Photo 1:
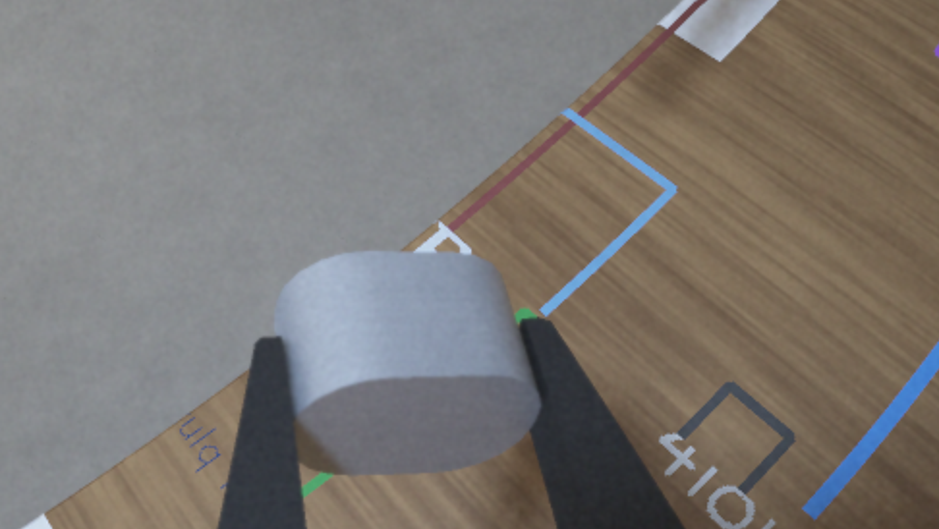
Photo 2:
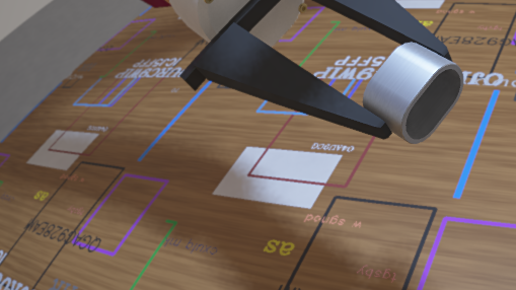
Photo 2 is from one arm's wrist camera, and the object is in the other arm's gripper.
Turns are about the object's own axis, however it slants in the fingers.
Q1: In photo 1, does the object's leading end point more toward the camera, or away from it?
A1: away
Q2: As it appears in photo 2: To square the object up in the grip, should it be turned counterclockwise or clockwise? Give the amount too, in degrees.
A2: clockwise, 6°
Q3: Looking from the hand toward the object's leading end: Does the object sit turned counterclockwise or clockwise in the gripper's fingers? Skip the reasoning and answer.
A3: clockwise
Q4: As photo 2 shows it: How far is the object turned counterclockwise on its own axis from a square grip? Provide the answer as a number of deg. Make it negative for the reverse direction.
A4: 6
